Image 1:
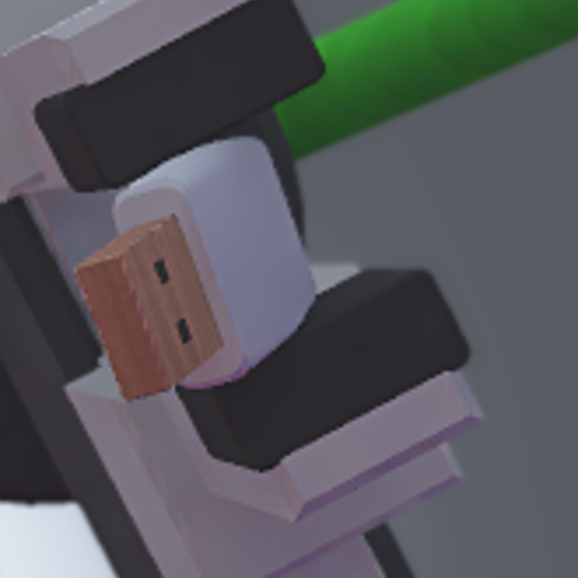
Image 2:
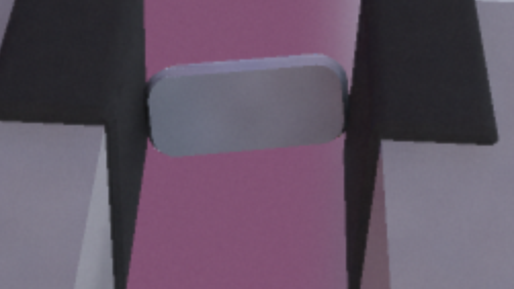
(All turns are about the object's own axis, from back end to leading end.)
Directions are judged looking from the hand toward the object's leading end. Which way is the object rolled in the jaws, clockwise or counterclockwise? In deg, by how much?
counterclockwise, 8°
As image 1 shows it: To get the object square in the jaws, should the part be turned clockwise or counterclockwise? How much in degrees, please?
counterclockwise, 8°
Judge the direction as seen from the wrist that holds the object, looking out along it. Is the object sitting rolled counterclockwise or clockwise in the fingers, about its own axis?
counterclockwise
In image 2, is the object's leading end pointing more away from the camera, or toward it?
away
